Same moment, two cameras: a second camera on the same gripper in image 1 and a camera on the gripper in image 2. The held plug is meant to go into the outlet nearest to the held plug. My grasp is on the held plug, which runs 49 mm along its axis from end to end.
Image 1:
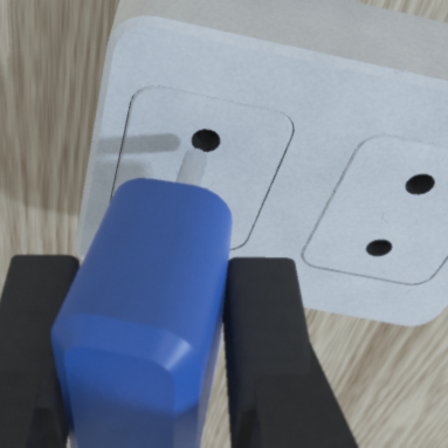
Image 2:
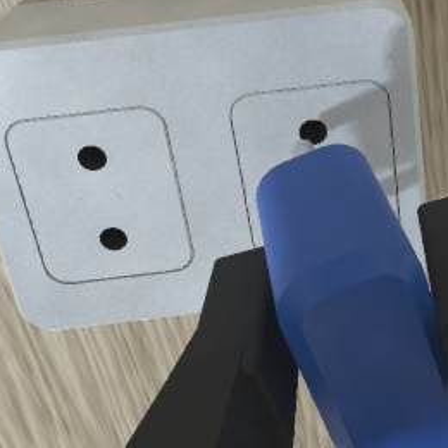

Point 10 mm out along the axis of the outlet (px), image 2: [319, 202]
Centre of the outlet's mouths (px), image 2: [318, 174]
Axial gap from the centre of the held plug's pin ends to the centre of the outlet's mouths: 5.3 mm
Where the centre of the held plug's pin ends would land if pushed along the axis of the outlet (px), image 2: [317, 174]
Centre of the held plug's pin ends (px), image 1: [194, 195]
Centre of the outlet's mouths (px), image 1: [194, 177]
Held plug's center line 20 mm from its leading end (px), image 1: [172, 271]
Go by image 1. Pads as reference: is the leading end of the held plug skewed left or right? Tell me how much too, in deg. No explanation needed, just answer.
12 degrees right
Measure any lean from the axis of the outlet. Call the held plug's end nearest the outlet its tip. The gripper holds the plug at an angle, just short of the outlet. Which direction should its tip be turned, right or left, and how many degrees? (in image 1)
Left, 9 degrees
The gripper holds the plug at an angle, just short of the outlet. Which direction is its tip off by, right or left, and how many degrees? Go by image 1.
Right, 9 degrees
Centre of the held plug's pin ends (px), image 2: [317, 188]
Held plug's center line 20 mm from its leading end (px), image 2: [340, 252]
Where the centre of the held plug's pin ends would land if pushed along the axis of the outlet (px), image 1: [195, 177]
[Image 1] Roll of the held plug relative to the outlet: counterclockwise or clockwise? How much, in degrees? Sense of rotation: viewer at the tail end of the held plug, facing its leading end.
12 degrees counterclockwise
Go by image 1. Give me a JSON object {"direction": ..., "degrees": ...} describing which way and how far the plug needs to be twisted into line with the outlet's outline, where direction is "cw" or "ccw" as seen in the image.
{"direction": "cw", "degrees": 12}
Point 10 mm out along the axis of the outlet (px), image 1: [192, 212]
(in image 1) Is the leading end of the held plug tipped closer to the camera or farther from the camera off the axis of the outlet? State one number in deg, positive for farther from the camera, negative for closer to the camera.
+2
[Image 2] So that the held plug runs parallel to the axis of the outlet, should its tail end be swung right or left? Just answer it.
Left
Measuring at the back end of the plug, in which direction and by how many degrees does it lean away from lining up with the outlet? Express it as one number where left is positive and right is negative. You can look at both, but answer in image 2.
-10°
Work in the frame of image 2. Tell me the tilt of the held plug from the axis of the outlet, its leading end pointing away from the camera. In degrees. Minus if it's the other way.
+1
